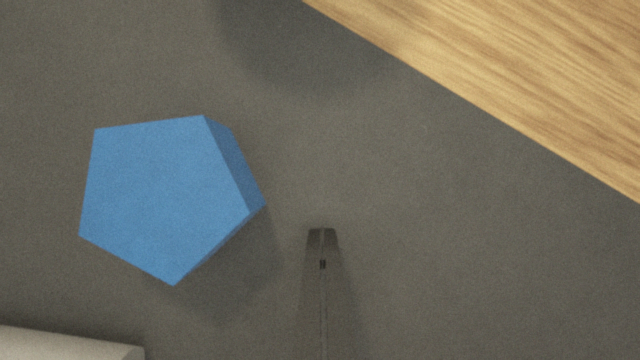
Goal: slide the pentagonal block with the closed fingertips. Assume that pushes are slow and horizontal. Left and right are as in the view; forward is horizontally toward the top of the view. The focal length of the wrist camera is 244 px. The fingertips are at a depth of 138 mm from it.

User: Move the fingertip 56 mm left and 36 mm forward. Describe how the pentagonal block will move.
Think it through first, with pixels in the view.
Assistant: The push goes from [322, 232] to [223, 168].
In the view, it goes mostly left.
The center of mass is at [180, 193]. Projected to the push's height, it's at [188, 192].
The push's line passes above the center of mass.
Pushing left, above the center of mass, turns it counterclockwise.
Answer: It slides, and turns counterclockwise by about 20° (seen from above).
